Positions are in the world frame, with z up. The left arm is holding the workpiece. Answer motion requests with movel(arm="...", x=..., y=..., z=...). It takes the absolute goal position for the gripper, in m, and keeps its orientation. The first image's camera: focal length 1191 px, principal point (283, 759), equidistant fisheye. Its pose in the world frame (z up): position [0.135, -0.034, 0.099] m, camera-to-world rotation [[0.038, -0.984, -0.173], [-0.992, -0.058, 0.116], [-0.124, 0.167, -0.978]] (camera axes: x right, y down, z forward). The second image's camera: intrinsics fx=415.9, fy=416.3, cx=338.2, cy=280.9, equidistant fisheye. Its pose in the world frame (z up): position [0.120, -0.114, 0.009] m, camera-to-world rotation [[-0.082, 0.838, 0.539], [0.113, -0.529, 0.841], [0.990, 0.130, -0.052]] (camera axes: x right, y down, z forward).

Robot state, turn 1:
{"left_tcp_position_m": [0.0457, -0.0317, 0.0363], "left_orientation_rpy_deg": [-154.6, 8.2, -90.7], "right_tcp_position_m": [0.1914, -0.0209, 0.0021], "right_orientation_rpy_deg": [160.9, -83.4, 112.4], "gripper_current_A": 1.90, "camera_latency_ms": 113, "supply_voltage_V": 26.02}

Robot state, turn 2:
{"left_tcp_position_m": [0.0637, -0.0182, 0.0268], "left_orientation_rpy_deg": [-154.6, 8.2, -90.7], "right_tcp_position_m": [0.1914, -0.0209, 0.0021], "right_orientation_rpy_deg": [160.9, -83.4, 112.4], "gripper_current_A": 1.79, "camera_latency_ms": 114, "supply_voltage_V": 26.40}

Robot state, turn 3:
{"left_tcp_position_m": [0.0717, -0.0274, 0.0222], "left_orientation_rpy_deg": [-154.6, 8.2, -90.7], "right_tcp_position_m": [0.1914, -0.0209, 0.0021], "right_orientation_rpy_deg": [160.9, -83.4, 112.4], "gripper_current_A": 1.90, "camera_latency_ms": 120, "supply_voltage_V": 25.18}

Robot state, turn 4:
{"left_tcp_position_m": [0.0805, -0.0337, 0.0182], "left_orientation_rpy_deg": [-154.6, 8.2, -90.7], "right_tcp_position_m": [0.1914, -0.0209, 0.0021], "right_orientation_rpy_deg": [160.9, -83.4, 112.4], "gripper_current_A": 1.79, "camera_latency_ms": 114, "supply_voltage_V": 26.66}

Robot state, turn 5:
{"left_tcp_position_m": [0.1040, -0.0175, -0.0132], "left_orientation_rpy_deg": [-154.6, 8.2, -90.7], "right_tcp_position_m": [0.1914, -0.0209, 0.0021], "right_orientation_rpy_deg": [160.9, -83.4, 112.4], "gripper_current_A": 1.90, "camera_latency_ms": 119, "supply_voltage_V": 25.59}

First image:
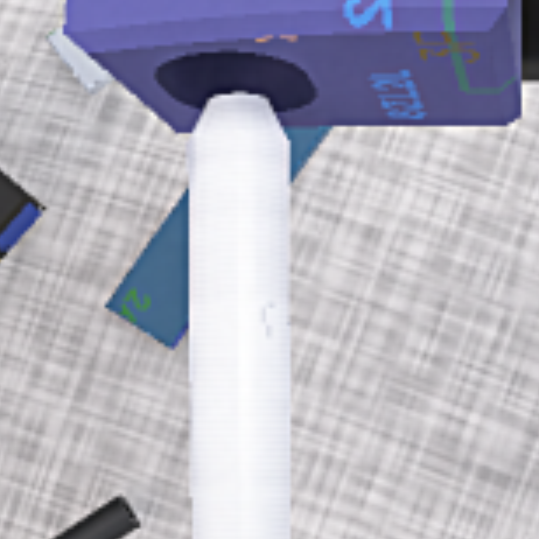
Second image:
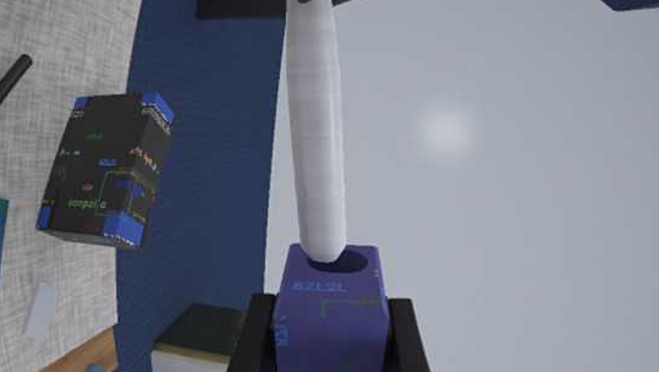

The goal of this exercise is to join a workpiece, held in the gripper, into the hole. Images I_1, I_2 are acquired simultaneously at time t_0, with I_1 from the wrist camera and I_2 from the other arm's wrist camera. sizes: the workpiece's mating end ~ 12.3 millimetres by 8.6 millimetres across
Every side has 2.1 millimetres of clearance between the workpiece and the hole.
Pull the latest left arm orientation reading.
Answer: [-154.6, 8.2, -90.7]
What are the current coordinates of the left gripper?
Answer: [0.1040, -0.0175, -0.0132]
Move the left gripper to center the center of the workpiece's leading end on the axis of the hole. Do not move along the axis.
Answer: movel(arm="left", x=0.1038, y=-0.0180, z=-0.0094)
